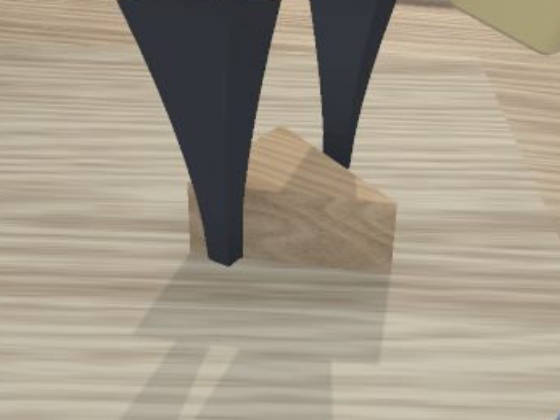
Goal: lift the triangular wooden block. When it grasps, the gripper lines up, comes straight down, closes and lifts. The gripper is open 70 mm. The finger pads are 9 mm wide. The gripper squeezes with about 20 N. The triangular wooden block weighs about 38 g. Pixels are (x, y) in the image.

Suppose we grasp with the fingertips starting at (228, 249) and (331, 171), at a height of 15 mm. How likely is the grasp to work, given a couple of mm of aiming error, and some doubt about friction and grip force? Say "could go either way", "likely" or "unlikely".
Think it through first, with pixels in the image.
Way in: clear.
The fingers overlap it by 15 mm from their tips.
Width at the pads: 42 mm
Once gripped, the pads press on it about 25° from head-on.
Weight: about 38 g
Center of mass: (286, 202), 1 mm horizontally from the middle of where it's gripped
The pads can hold that.
Answer: likely
